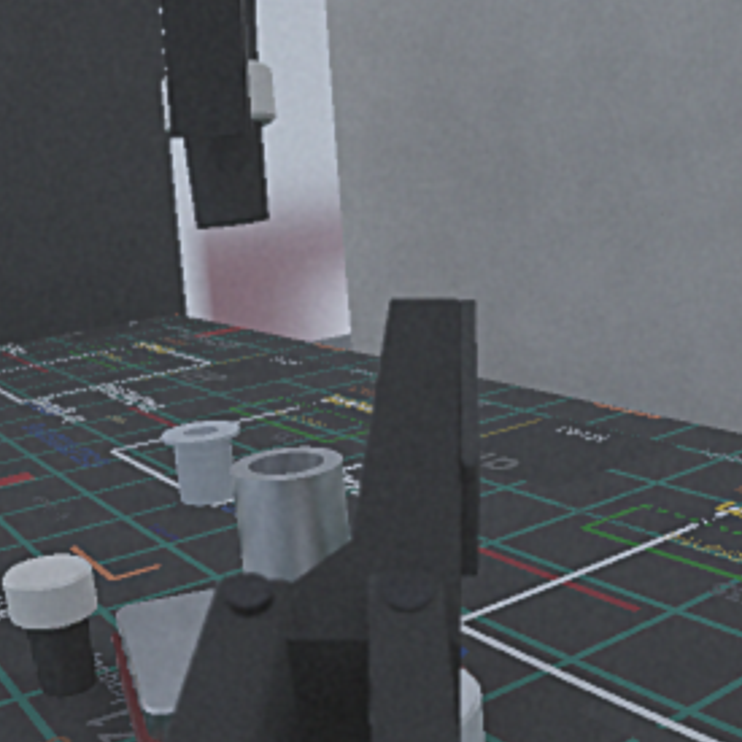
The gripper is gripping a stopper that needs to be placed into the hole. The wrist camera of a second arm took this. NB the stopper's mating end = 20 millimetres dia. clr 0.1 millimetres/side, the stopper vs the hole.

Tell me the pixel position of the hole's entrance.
[286, 463]
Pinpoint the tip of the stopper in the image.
[232, 223]
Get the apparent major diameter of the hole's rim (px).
76
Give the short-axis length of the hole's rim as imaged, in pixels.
21
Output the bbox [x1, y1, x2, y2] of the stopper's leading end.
[196, 218, 269, 228]
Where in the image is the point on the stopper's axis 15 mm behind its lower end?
[226, 164]
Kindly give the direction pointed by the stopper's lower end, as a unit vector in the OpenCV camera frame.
[0.12, 0.99, 0.08]
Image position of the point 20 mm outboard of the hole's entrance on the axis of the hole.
[278, 389]
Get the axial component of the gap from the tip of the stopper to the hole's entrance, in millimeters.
64.2
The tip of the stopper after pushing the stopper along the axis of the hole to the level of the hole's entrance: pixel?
[258, 470]
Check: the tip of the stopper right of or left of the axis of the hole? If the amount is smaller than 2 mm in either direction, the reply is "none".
left
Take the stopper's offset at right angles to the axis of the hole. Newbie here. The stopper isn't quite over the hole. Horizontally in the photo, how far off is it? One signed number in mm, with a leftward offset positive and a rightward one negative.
+7.5 mm
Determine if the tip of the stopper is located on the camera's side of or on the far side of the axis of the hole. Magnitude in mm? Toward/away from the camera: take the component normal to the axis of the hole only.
Hard to tell from this view: somewhere between 8.0 mm to the camera's side and 3.0 mm to the far side. I'd look again from closer, or from another side.
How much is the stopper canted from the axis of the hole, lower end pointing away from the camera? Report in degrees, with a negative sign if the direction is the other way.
-8
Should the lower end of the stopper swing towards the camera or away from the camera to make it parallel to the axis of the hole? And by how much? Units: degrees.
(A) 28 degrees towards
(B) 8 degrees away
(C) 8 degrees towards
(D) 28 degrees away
B
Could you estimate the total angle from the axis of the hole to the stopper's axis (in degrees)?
9
